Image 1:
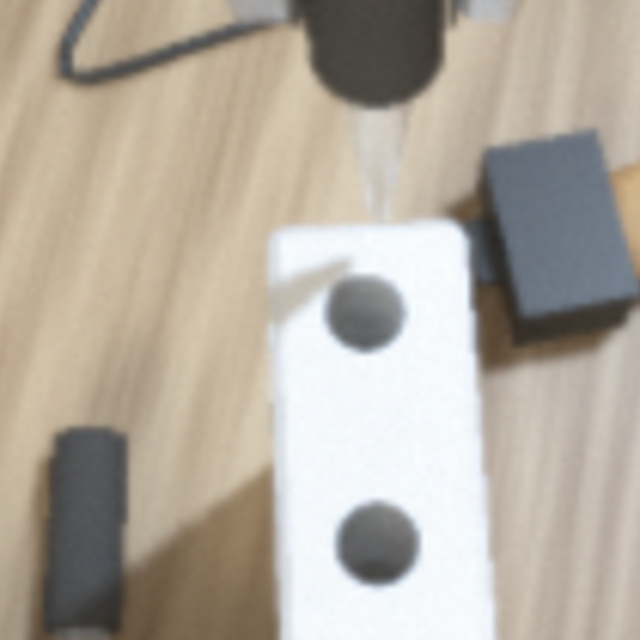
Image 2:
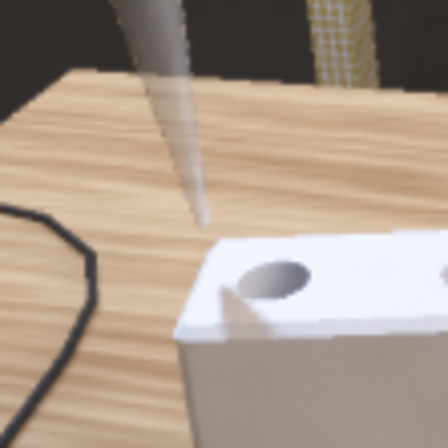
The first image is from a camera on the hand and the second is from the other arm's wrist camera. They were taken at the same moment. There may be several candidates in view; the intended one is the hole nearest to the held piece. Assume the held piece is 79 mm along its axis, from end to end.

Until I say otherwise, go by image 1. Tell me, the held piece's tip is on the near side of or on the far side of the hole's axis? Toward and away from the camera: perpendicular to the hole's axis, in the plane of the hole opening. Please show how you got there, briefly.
Image 1: leading end at (378, 216), hole at (365, 312)
Image 2: leading end at (202, 224), hole at (273, 280)
Let g be the gap along the axis, d the offset away from image 1's camera, and s the offset to the right in image 1
s ≈ 1.2 mm
In image 1 it looks 12.5 mm out along the axis: 0.32 g + 0.95 d - 0.01 s = 12.5
In image 2 it looks 10.0 mm out along the axis: 0.86 g + 0.18 d + 0.48 s = 10.0
Solving: g = 8.8 mm, d = 10.2 mm
Final answer: Far side
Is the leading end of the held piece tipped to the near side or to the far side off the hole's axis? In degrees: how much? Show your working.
If it were straight, the held piece would be seen about 21° from end-on
It's seen about 26° from end-on
Its top leans 26 - 21 = 5° to the far side, so its leading end points to the near side
Final answer: Near side, 5 degrees
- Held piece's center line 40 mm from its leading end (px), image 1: (376, 58)
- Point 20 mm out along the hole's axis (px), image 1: (367, 260)
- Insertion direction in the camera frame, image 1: [-0.05, 0.34, 0.94]
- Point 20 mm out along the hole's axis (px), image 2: (256, 161)
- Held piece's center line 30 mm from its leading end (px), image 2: (157, 42)
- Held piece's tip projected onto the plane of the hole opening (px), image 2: (211, 275)
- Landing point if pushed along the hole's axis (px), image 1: (377, 240)
